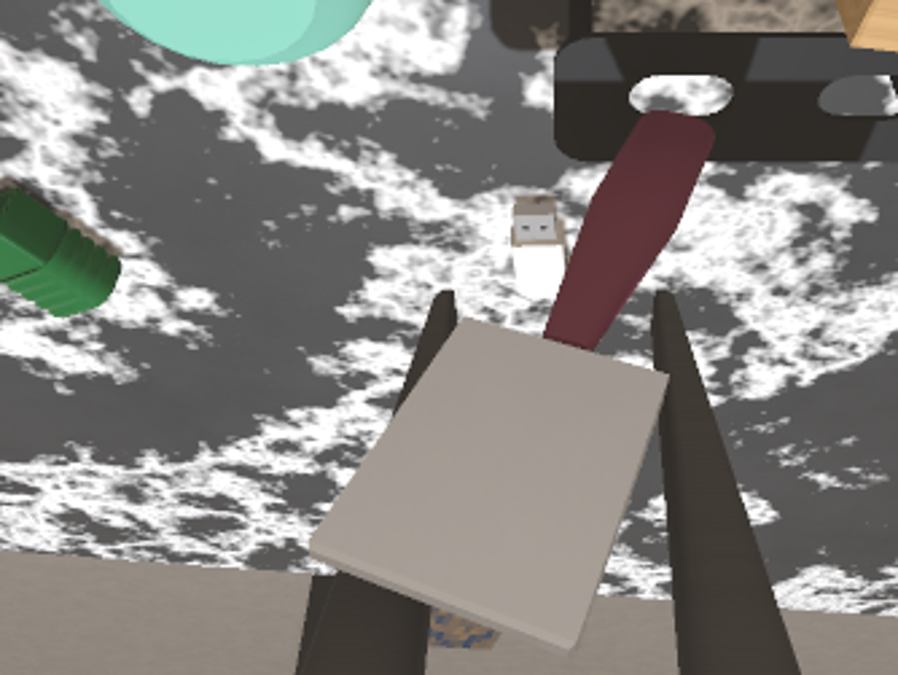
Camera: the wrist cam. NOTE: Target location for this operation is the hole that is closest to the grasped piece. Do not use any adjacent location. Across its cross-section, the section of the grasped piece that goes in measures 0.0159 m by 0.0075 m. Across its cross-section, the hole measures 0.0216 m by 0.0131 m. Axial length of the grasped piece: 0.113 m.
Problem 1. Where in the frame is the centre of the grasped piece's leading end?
[680, 122]

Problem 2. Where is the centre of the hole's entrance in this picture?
[681, 98]

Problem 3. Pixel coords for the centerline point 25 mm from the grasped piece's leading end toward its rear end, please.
[650, 181]

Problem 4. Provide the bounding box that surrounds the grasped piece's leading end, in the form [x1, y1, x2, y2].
[658, 110, 703, 135]

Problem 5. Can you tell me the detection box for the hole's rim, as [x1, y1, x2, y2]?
[629, 75, 734, 120]

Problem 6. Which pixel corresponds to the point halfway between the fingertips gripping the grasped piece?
[554, 306]

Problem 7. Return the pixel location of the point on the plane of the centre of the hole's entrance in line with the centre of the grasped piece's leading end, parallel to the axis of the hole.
[679, 115]

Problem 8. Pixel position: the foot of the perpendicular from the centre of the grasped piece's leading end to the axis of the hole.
[682, 105]

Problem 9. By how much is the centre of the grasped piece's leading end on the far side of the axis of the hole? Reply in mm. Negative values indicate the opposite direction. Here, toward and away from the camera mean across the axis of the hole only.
+5

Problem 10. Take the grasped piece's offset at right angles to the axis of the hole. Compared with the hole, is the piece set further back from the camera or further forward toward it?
Further back

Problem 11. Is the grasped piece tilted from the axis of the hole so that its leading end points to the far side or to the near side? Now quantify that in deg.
22.9 degrees to the far side

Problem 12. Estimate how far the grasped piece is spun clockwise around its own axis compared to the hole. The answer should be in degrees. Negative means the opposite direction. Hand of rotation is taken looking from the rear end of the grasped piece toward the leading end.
0.0

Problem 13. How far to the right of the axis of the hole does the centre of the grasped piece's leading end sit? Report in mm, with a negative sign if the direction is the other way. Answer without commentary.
-1

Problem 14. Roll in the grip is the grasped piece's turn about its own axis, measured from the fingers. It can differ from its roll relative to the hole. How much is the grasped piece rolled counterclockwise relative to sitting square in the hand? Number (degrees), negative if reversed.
-3.4

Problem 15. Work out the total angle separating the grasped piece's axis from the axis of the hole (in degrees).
27.5
